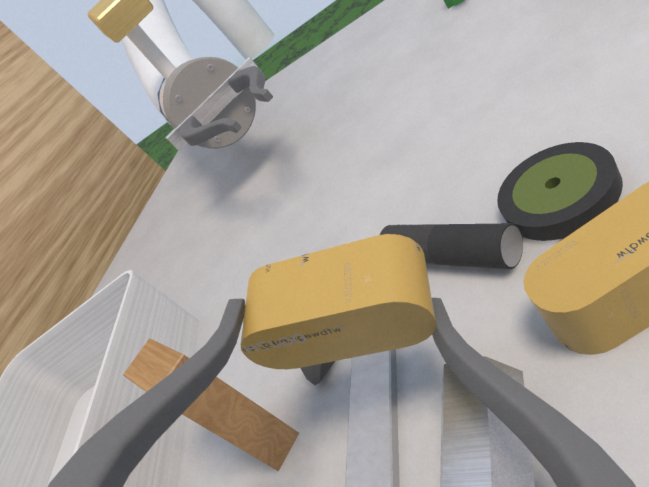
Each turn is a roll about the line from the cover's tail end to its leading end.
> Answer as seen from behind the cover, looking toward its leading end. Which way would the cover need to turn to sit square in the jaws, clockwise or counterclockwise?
clockwise
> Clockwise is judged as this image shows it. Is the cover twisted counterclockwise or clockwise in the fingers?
counterclockwise
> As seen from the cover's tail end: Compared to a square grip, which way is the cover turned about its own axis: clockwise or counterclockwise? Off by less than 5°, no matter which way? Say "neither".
counterclockwise
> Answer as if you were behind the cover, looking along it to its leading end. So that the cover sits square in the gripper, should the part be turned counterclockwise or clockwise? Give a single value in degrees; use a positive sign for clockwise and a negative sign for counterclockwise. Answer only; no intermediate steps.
+22
